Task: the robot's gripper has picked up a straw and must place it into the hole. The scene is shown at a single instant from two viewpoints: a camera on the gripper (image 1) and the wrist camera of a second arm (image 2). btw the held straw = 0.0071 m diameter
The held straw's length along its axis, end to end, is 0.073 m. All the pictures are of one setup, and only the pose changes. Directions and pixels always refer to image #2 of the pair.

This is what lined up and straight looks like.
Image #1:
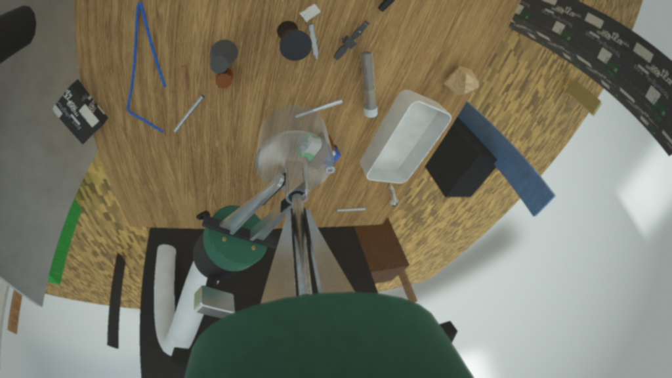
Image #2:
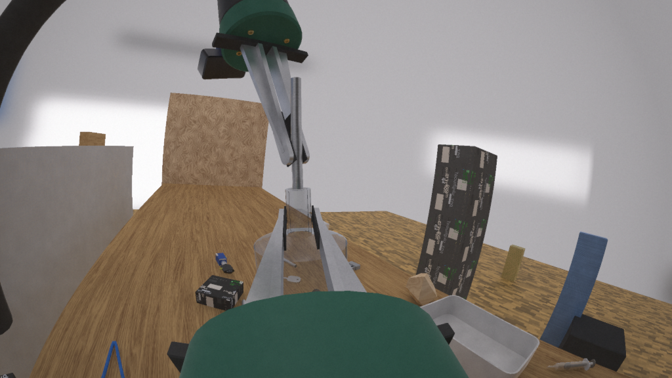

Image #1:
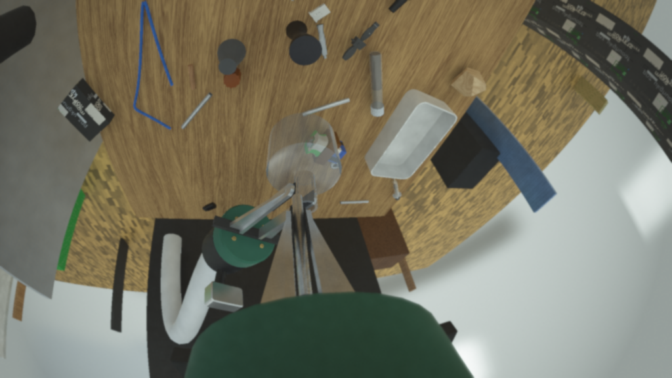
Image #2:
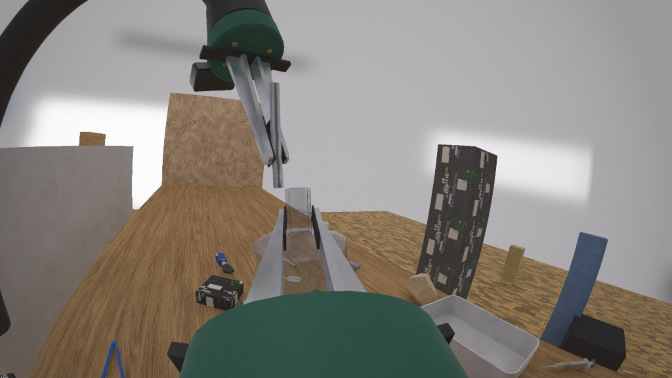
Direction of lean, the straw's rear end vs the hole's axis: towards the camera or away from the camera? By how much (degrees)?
3.9° away

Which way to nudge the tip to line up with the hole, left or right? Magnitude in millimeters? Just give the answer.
12.8 mm right

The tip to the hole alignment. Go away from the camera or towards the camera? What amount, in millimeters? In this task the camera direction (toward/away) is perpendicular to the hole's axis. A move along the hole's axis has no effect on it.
7.0 mm towards

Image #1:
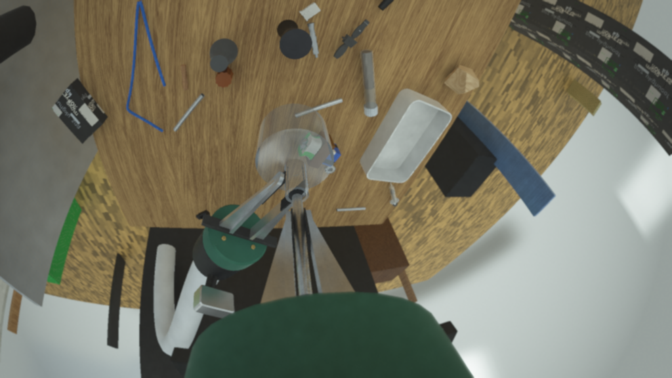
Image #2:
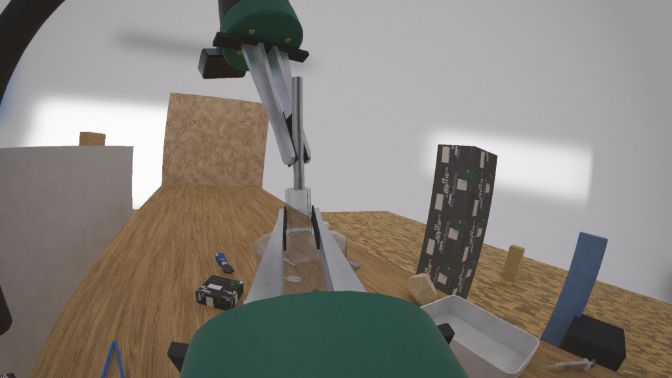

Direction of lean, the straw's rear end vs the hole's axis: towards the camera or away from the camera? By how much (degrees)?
0.0°

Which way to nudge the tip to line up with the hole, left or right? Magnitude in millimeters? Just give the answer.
0.9 mm left

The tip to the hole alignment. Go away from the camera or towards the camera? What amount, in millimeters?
1.3 mm away

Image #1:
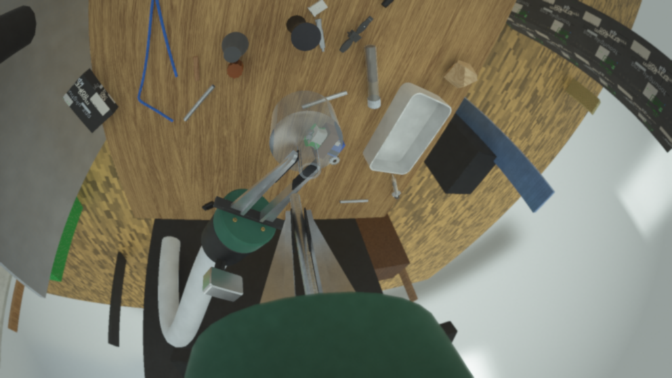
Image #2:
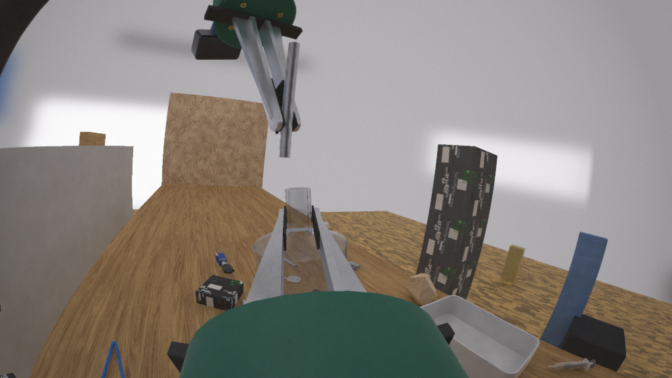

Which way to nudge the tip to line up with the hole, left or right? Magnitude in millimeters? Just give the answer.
7.7 mm right

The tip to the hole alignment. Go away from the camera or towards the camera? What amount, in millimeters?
10.9 mm away
